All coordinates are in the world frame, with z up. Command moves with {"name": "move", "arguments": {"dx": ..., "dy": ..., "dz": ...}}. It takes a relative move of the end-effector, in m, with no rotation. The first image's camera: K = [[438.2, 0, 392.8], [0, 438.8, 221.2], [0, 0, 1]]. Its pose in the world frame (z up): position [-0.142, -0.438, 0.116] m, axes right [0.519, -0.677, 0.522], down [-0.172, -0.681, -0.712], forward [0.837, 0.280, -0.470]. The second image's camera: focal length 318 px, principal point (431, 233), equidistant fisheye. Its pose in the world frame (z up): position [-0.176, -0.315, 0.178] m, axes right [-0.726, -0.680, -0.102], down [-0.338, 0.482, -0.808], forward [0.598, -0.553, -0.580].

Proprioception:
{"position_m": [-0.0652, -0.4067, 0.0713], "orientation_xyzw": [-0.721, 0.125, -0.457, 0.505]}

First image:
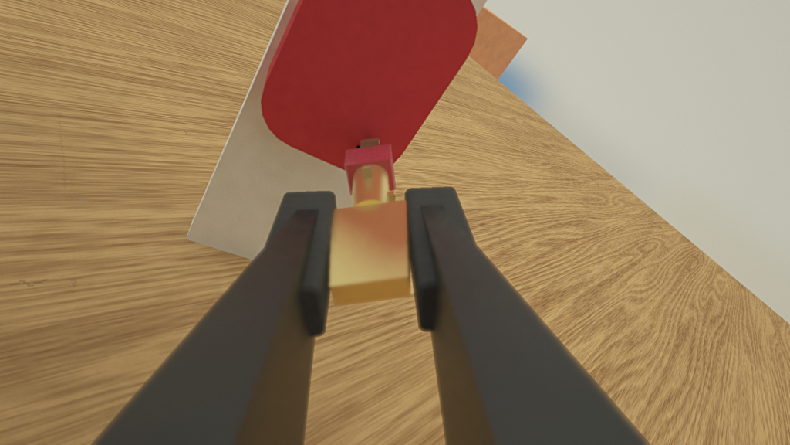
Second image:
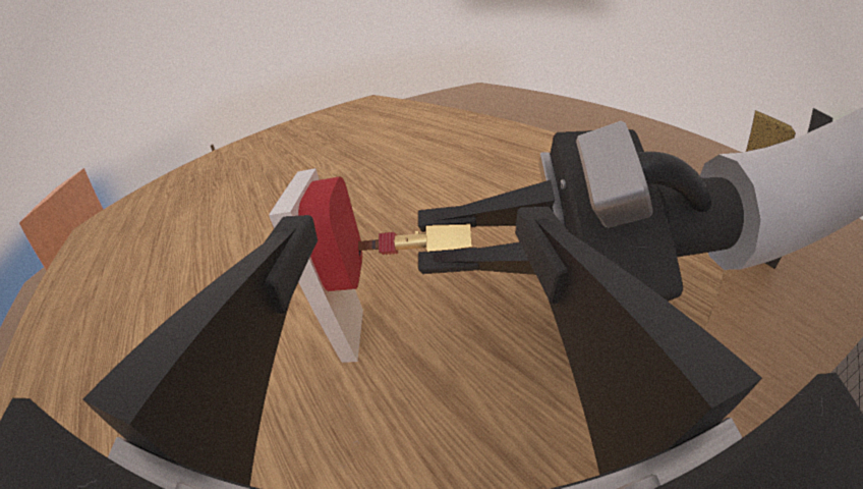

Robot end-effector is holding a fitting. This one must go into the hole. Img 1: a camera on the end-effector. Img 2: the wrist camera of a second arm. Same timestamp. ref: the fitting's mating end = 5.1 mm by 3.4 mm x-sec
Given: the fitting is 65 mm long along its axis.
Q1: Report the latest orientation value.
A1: [-0.721, 0.125, -0.457, 0.505]
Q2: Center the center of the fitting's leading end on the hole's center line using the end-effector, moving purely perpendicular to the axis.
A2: {"name": "move", "arguments": {"dx": -0.0001, "dy": 0.0001, "dz": -0.0042}}
